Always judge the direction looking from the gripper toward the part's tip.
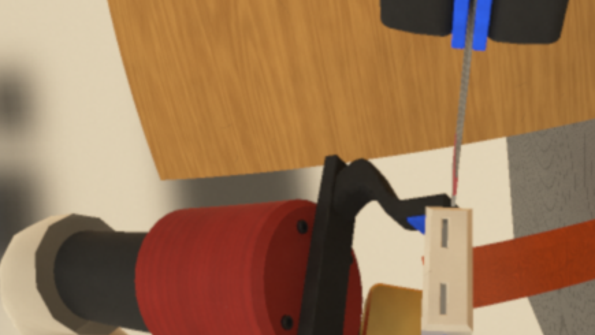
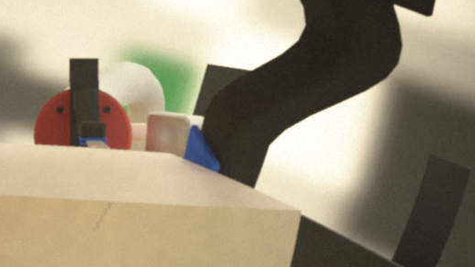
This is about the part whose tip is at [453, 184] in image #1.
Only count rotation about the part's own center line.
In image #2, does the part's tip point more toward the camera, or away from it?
toward

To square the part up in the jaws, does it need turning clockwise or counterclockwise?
clockwise

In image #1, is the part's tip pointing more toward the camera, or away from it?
away
